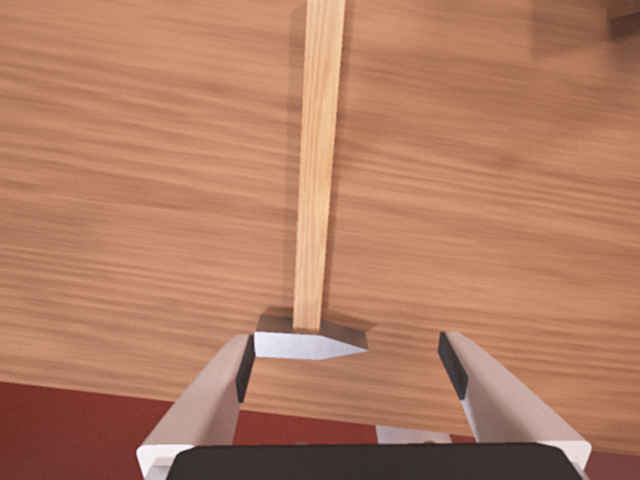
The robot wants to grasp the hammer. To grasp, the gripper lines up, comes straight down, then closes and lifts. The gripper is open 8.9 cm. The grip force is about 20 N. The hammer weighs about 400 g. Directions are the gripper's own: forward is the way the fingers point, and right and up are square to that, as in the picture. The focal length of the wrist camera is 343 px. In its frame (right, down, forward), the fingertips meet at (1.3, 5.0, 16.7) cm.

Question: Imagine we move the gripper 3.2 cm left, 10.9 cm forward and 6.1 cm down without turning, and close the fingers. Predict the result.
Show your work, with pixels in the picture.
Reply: Open fingertips: (247, 320) and (351, 319)
Their height above the table: 1.1 cm
Way in: clear.
The fingers overlap it by 1.4 cm from their tips.
Width at the pads: 5.9 cm
Once gripped, the pads press on it about 5° from head-on.
Weight: about 400 g
Center of mass: (303, 319), 1.2 cm horizontally from the middle of where it's gripped
The pads can hold that.
Answer: It's held firmly, and lifts cleanly.

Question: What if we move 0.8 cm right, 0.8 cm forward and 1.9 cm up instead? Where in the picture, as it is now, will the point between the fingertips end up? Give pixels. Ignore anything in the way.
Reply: (361, 300)

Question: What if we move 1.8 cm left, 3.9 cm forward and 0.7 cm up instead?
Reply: (311, 289)

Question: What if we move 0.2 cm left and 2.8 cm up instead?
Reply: (342, 292)

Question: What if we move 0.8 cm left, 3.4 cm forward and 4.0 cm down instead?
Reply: (328, 360)
